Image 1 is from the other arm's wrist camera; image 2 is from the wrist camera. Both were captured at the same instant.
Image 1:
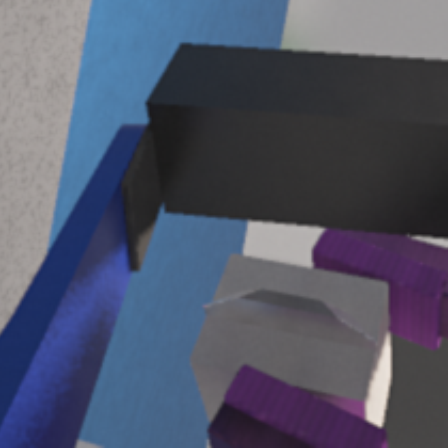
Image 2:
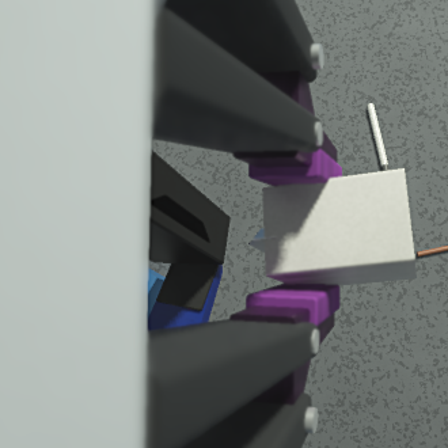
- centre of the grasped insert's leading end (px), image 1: (289, 301)
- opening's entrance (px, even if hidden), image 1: (333, 203)
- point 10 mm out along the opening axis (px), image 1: (334, 244)
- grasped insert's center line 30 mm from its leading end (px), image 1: (302, 382)
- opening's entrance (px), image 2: (184, 217)
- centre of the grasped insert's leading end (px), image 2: (260, 246)
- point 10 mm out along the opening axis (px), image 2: (219, 217)
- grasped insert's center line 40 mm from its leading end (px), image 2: (409, 229)
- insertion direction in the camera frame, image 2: [-0.98, -0.01, 0.21]
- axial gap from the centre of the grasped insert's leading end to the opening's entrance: 19.4 mm
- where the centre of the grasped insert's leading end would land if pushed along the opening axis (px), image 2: (194, 244)
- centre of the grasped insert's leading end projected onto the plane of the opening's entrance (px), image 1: (282, 224)
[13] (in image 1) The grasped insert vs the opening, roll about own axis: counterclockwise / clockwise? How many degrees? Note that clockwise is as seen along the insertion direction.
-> counterclockwise, 5 degrees
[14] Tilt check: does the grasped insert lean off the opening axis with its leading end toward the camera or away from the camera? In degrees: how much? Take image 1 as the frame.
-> toward, 7 degrees
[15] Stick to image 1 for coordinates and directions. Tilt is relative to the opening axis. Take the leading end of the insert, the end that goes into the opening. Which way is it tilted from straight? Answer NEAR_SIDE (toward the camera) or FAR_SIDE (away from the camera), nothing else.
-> NEAR_SIDE
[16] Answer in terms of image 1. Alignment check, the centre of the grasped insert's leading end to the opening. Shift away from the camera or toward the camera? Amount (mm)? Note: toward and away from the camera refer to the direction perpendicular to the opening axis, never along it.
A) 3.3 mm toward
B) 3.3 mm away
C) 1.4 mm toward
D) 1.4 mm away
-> B
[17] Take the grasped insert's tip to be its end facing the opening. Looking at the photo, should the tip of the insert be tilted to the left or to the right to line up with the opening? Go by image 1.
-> To the right.
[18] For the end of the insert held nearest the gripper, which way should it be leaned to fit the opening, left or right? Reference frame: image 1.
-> left
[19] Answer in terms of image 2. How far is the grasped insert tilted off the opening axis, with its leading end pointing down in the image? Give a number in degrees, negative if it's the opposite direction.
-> +7
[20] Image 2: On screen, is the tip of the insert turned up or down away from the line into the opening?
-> down
